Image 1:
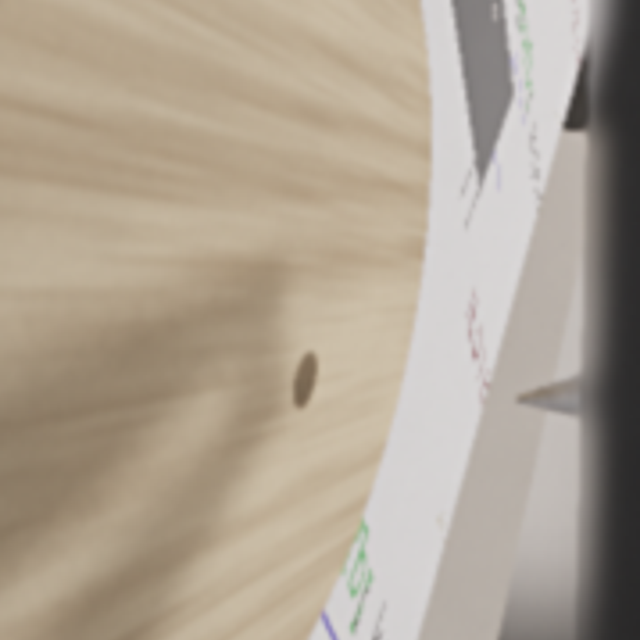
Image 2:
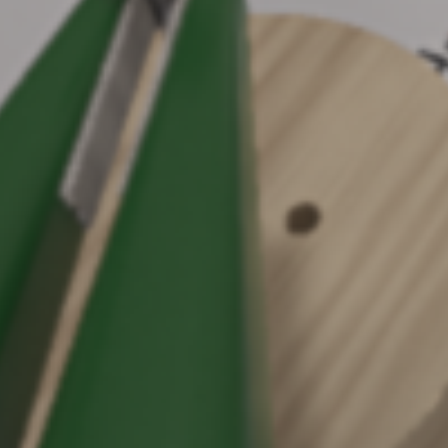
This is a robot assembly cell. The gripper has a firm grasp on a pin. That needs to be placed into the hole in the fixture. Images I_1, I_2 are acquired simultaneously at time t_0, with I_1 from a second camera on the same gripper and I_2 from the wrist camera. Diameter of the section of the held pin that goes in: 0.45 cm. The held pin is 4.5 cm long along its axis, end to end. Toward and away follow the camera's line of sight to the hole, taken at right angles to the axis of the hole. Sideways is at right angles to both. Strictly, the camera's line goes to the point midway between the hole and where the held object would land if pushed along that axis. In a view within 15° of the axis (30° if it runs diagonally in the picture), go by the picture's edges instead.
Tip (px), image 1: (517,399)
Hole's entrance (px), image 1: (305,380)
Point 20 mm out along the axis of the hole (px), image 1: (519,394)
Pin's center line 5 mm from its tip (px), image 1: (575,395)
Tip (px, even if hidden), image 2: (238,168)
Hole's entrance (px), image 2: (302,218)
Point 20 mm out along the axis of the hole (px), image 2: (274,134)
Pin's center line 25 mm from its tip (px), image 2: (179,21)
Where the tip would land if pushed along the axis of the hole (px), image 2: (272,256)
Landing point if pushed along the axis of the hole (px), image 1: (275,383)

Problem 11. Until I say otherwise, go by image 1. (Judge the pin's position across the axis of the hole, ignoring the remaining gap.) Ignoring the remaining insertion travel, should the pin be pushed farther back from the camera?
Yes.

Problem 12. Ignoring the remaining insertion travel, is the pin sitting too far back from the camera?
No.

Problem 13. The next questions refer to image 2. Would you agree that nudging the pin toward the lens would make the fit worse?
Yes

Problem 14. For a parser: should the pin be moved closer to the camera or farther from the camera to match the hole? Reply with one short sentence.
It should be moved farther from the camera.

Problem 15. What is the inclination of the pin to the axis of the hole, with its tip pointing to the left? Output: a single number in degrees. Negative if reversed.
-1.0

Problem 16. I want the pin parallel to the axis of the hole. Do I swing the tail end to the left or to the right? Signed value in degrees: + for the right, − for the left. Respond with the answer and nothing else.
1.0
